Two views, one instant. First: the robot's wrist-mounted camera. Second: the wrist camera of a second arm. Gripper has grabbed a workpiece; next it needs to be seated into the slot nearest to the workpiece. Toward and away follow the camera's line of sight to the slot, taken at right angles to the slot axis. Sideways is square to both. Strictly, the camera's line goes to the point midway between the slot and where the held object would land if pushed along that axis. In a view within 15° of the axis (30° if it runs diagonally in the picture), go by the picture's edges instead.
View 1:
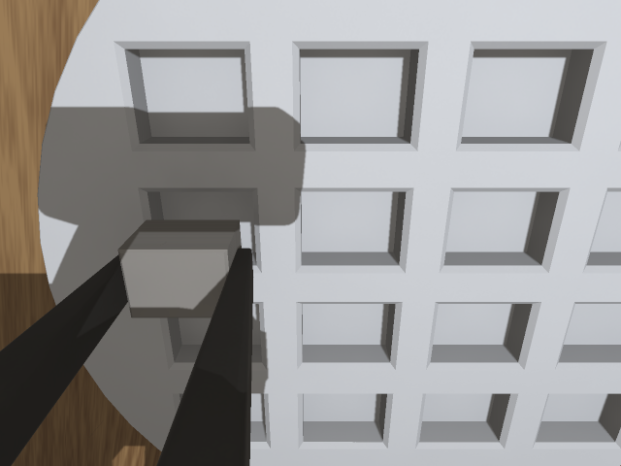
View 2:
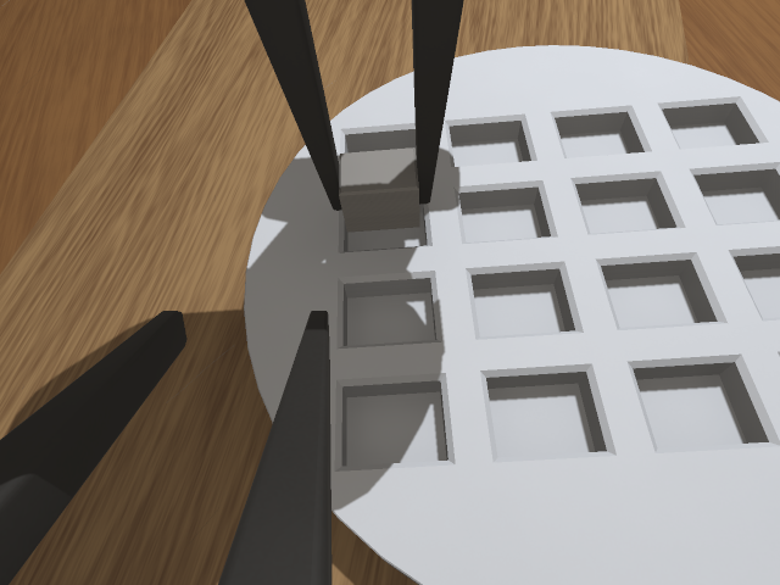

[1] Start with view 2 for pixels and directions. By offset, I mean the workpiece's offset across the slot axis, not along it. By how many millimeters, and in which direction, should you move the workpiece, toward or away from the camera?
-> 2.4 mm away from the camera

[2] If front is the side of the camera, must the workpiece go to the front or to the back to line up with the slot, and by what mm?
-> To the back, 2.4 mm.

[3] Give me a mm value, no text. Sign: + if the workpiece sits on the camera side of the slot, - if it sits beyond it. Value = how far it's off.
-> 2.4
